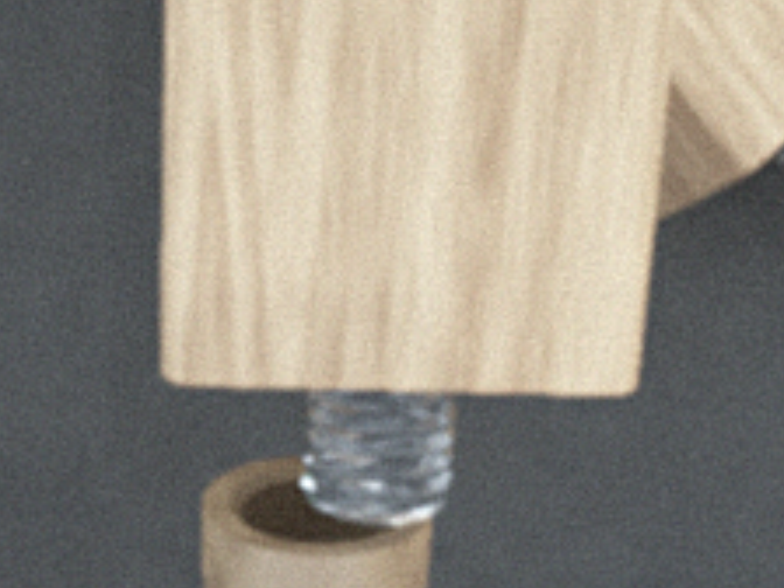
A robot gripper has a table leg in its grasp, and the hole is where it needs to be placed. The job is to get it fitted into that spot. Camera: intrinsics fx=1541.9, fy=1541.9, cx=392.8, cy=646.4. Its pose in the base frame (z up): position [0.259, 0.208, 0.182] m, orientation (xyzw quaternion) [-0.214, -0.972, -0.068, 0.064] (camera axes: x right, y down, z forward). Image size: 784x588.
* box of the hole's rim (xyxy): [239, 470, 395, 538]
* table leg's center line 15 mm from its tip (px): (387, 276)
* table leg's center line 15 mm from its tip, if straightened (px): (386, 276)
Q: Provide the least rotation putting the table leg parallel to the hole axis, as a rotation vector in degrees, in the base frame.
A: [0, 0, 0]
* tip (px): (375, 496)
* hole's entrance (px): (317, 503)
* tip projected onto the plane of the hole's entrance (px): (374, 498)
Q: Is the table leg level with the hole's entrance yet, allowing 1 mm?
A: yes
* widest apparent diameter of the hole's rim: 156 px
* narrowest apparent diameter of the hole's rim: 68 px
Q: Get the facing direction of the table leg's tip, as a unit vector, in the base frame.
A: [0.37, 0.83, -0.41]
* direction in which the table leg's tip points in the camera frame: [-0.06, 0.86, 0.50]
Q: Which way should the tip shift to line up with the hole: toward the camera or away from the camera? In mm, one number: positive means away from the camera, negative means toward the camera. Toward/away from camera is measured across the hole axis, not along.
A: -1.0
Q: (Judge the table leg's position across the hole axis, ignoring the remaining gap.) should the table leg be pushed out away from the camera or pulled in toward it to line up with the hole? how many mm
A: pulled in toward the camera, 1.0 mm
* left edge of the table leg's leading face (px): (303, 492)
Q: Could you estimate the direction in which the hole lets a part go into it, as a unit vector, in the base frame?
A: [0.36, 0.83, -0.42]
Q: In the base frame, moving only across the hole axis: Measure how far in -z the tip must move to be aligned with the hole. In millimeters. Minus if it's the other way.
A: -0.5
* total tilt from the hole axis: 1°
